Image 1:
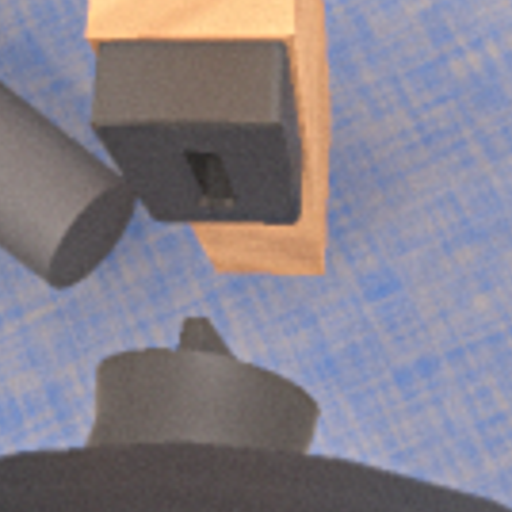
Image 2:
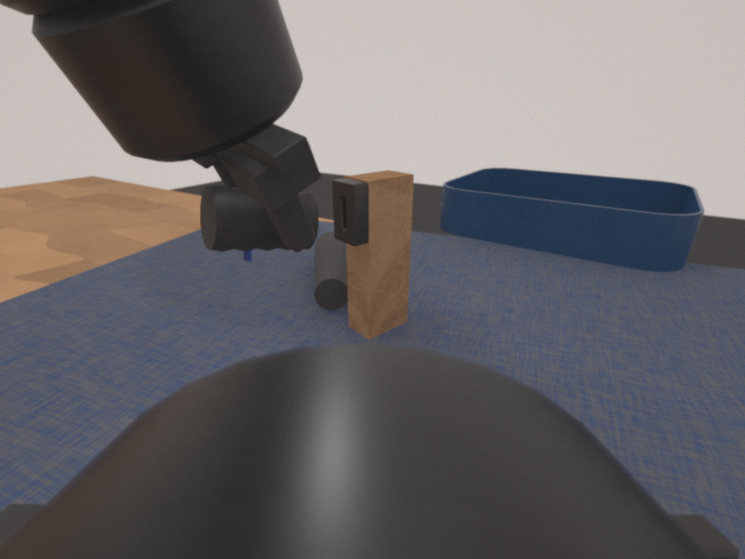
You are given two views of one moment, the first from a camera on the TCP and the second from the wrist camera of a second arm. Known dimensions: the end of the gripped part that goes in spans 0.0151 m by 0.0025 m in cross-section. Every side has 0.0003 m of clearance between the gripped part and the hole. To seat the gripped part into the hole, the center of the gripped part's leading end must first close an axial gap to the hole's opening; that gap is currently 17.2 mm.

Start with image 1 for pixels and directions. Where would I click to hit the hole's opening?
[207, 182]
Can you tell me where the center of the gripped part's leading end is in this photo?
[216, 345]
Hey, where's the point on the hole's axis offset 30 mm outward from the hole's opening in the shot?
[187, 472]
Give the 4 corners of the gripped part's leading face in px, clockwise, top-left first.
[183, 316], [207, 317], [244, 371], [223, 370]
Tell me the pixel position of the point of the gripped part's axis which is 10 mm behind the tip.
[201, 441]
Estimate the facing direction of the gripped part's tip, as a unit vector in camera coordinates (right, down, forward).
[0.15, -0.90, 0.41]
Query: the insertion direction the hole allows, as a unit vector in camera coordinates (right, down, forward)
[0.07, -0.97, 0.23]
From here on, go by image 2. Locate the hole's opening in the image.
[343, 213]
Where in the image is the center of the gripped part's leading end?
[316, 221]
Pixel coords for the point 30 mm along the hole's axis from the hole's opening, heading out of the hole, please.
[290, 225]
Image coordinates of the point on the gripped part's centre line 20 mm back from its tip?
[276, 220]
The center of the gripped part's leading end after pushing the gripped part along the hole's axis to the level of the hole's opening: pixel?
[345, 214]
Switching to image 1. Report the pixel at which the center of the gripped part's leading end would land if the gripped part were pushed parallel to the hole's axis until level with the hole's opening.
[226, 183]
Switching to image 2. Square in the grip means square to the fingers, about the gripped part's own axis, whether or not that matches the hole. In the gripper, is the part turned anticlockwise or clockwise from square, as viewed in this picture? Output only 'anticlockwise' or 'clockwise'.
anticlockwise
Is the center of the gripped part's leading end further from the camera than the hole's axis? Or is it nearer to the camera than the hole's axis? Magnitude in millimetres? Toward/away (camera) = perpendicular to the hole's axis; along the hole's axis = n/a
1.8 mm nearer
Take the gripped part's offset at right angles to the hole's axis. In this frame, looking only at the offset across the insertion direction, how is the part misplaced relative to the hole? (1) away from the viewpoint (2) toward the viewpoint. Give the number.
2
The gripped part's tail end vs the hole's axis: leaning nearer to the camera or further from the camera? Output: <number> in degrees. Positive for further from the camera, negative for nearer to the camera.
-1
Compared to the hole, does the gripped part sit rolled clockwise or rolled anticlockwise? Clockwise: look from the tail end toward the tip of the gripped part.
Anticlockwise
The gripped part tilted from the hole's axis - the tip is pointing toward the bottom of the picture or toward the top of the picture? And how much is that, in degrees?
12° down
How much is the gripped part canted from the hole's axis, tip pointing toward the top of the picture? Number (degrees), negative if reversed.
-12
